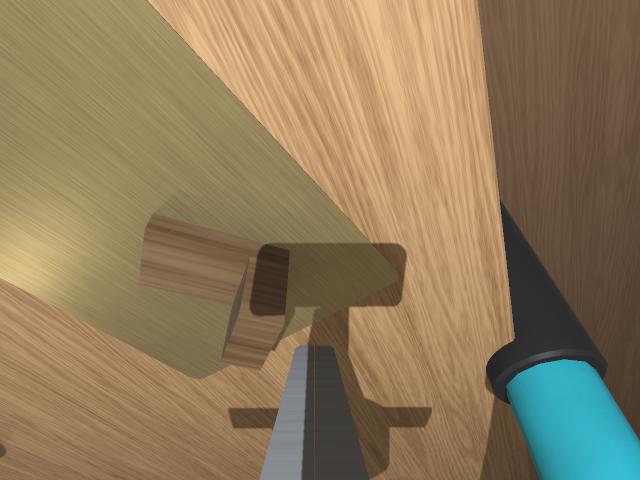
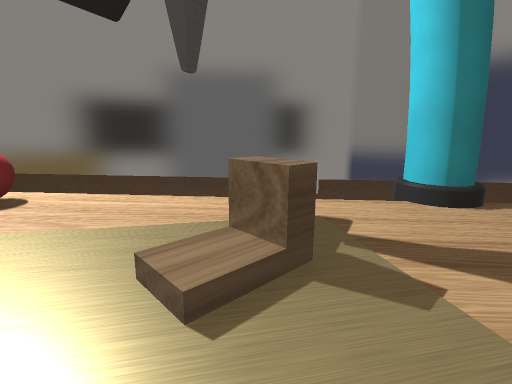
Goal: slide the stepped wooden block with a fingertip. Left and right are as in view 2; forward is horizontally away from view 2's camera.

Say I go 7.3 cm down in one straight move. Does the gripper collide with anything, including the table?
No
